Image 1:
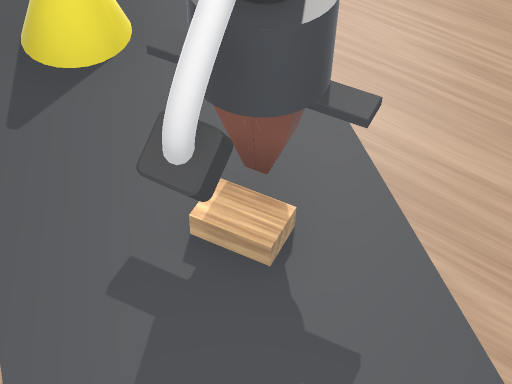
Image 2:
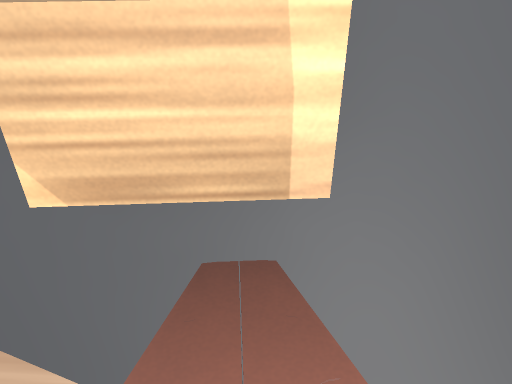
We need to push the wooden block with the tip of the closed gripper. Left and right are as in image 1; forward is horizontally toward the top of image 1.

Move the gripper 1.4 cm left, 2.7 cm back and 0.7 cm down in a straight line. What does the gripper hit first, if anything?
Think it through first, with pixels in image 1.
Path of the gripper's tip: (258, 167) to (232, 211)
Height above the table: 1.1 cm to 0.4 cm
After 1.8 cm, a finger hits the wooden block at (224, 180).
Answer: The wooden block
